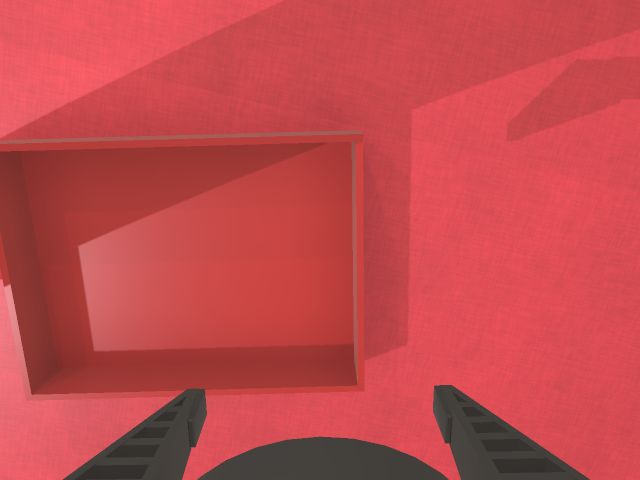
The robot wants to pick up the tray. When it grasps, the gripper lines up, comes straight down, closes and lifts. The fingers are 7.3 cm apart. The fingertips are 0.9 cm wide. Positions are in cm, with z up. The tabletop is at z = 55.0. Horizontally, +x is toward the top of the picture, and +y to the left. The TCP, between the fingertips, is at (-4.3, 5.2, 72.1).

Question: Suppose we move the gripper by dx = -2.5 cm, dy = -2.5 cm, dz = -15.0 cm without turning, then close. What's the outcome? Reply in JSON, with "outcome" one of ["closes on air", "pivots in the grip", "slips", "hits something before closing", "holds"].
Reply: {"outcome": "holds"}

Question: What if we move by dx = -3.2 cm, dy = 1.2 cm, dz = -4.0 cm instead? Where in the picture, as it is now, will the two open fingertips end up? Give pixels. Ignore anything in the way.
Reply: (201, 417) and (378, 414)

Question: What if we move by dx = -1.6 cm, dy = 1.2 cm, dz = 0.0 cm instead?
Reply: (171, 445) and (392, 441)

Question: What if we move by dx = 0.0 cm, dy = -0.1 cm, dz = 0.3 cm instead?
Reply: (206, 406) and (437, 402)

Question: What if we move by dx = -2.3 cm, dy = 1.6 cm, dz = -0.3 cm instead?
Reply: (163, 457) and (379, 454)

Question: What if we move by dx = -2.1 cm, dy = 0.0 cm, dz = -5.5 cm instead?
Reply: (234, 372) and (402, 370)

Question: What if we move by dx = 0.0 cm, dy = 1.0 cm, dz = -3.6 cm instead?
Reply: (199, 350) and (387, 347)
